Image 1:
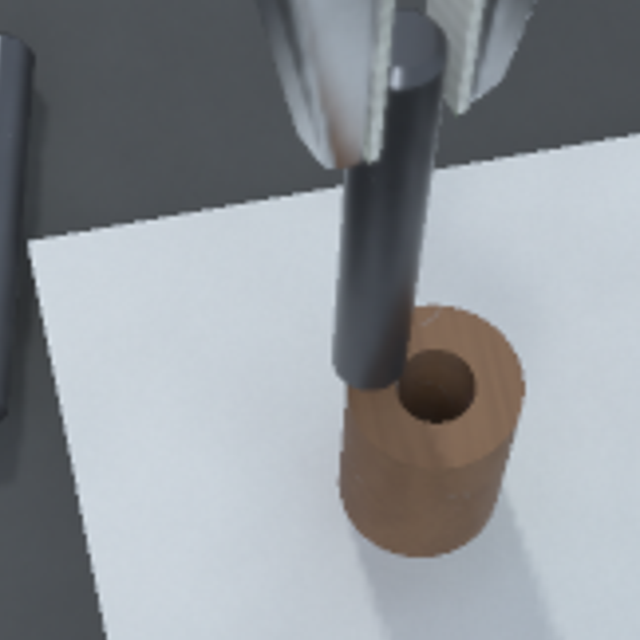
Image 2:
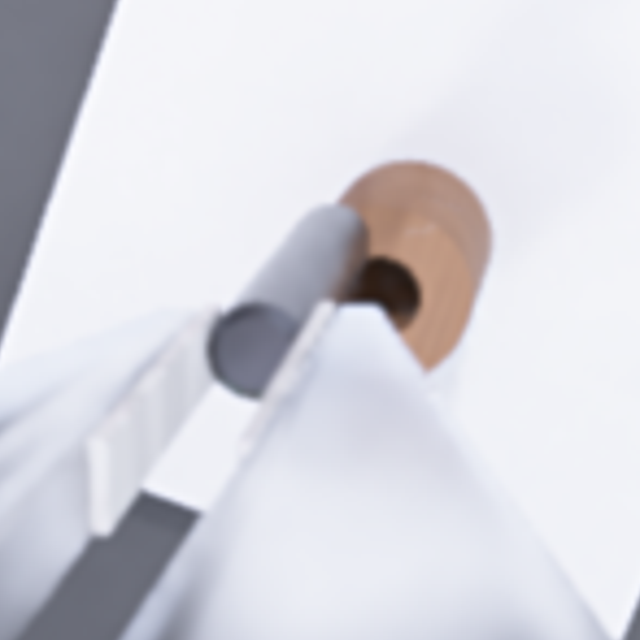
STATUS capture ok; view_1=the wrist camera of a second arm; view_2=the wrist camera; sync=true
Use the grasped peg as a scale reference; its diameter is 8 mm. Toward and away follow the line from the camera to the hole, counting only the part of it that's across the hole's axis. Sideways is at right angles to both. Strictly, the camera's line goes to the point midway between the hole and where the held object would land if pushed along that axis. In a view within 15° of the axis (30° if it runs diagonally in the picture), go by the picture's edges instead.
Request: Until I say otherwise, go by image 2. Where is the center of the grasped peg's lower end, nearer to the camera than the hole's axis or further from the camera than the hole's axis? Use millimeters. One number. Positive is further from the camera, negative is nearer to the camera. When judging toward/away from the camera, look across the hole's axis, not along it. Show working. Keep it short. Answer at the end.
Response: Image 2: tip at [332, 240], hole at [380, 296]
Image 1: tip at [368, 362], hole at [435, 386]
Let g be the gap along the axis, d the offset away from image 2's camera, and s the offset to the right in image 2
s ≈ -7.1 mm
In image 2 it looks -2.7 mm out along the axis: 0.3 g + 0.95 d + 0.05 s = -2.7
In image 1 it looks 1.2 mm out along the axis: 0.46 g - 0.87 d + 0.18 s = 1.2
Solving: g = 0.4 mm, d = -2.6 mm
Final answer: -2.6
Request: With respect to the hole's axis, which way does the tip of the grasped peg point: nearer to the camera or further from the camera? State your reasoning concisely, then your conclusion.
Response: Tip at [332, 240]
30 mm back along its center line: [290, 302]
If it were straight, that would be at [275, 321]
The difference has a component of 23.9 px nearer to the camera
At about 11.05 px/mm, that's 23.9 / 11.05 = 2.2 mm
Its rear end leans asin(2.2 / 30) = 4° that way, so its tip points further from the camera
Final answer: Further
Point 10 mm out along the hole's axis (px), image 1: [444, 339]
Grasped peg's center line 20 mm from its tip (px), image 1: [380, 250]
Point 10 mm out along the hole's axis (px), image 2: [366, 323]
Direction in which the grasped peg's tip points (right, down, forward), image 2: [0.00, -0.14, 0.99]
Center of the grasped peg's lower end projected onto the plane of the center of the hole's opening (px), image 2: [332, 239]
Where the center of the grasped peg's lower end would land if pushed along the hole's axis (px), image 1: [368, 364]
